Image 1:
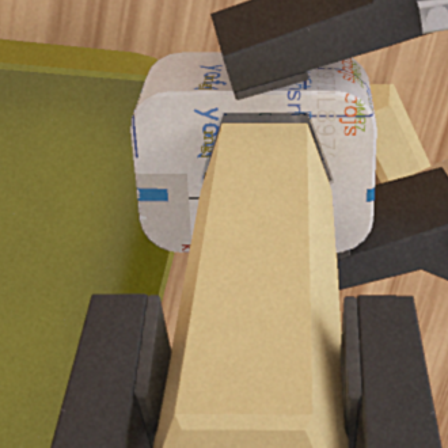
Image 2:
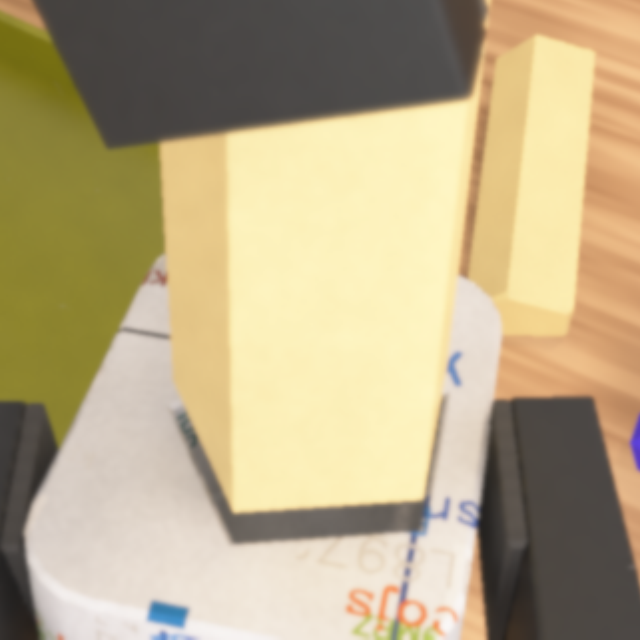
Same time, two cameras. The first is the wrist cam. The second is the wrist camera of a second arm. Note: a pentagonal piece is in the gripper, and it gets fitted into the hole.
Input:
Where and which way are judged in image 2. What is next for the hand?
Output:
It's lined up and straight, so slide it straight in.
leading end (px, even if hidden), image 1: (265, 169)
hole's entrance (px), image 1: (266, 163)
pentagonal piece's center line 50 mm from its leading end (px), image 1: (254, 352)
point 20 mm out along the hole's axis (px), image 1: (262, 221)
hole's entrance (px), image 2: (315, 433)
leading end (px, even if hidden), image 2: (315, 415)
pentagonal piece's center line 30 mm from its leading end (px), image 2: (325, 154)
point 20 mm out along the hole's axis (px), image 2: (320, 272)
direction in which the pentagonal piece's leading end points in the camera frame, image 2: [-0.03, 0.83, 0.56]
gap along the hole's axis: 2.4 mm
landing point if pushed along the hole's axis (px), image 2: (315, 433)
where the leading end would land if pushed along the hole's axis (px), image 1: (266, 163)
